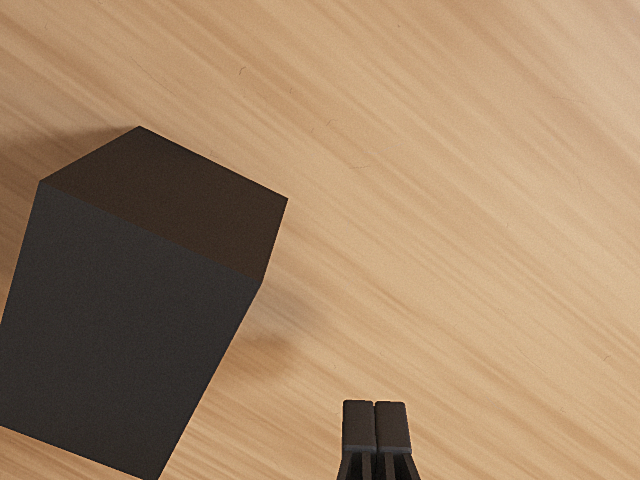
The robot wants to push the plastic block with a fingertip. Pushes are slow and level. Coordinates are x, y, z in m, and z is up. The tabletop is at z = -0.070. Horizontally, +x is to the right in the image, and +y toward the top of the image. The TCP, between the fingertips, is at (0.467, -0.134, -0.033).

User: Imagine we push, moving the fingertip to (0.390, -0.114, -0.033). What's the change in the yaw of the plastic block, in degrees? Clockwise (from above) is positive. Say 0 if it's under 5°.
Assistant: 44

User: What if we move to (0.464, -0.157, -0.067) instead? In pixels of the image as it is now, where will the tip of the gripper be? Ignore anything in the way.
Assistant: (357, 398)

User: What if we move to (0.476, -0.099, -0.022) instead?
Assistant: (422, 344)

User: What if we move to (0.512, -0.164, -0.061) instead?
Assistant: (494, 432)
